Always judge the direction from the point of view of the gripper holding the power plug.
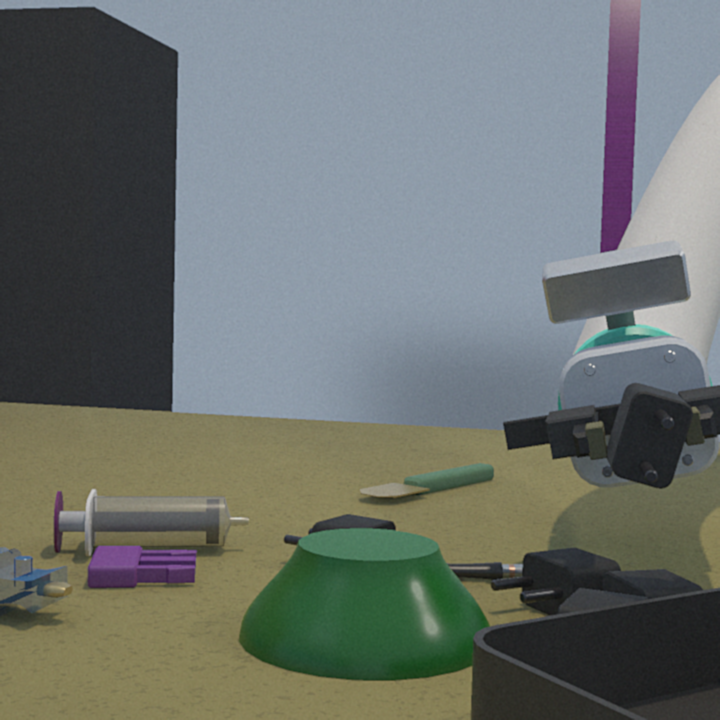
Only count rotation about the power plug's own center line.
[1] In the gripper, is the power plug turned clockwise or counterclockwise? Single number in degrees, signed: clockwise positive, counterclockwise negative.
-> -26
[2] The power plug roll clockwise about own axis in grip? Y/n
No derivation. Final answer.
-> No
